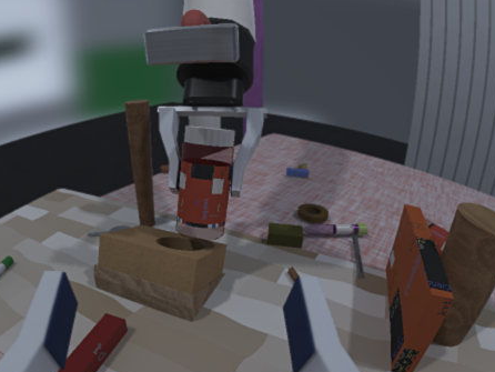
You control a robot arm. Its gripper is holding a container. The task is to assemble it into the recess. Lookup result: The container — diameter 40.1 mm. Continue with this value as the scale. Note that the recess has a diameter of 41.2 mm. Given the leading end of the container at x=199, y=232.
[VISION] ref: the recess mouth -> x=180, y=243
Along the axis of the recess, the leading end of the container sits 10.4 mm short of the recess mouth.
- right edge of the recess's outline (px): x=205, y=246
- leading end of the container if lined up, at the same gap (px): x=182, y=231
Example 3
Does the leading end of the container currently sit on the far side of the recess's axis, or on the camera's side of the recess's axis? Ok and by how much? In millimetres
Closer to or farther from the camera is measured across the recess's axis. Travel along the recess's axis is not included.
Unclear from this view: probably between 3.0 mm to the camera's side and 13.0 mm to the far side. I'd look again from closer, or from another side.
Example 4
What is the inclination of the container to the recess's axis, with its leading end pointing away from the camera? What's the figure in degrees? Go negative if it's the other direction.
7
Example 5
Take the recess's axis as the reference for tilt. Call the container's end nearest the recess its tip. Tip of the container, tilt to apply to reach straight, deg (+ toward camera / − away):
7°
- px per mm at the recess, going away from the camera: 0.3
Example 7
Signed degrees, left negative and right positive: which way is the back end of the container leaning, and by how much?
-2°
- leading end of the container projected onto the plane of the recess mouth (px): x=197, y=244
